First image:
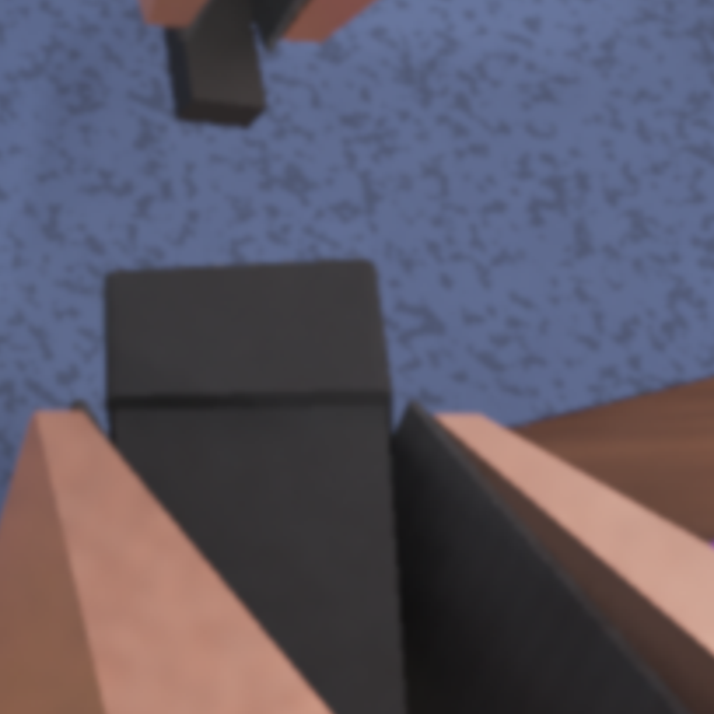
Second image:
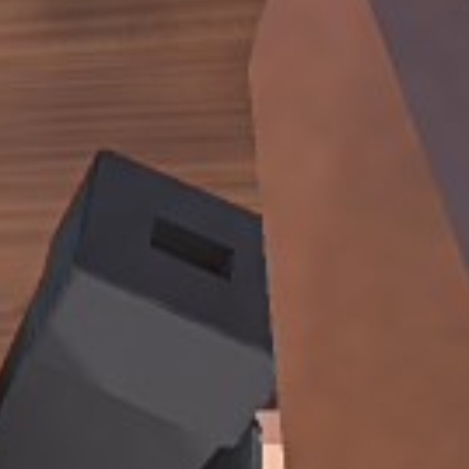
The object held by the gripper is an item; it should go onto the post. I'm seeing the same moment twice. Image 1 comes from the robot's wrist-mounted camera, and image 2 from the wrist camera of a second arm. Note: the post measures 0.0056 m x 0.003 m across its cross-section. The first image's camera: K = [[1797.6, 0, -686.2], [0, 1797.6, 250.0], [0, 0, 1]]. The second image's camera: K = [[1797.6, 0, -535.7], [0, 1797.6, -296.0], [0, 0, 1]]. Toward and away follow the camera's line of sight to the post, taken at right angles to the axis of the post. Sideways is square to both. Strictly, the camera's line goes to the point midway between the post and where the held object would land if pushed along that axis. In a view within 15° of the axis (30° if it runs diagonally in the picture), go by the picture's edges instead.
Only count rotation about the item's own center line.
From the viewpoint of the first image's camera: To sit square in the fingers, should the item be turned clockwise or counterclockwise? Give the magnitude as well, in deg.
24 deg clockwise

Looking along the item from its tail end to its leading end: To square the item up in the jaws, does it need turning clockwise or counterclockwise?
Clockwise

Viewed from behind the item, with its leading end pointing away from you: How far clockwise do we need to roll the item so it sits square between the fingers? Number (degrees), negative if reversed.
24

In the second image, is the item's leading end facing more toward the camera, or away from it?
Toward

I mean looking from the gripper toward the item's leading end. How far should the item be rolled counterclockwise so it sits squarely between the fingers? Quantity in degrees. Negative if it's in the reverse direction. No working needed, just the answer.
-24
